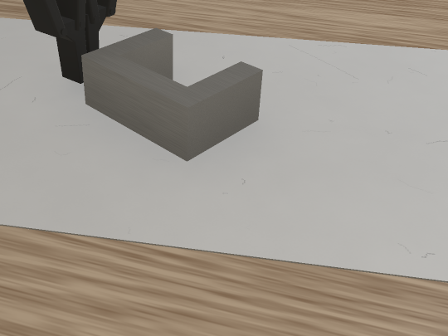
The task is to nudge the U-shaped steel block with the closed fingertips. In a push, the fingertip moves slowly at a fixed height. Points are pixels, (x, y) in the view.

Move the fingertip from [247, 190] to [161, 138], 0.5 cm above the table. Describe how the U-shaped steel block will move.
It slides, and turns clockwise by about 5° (seen from above).
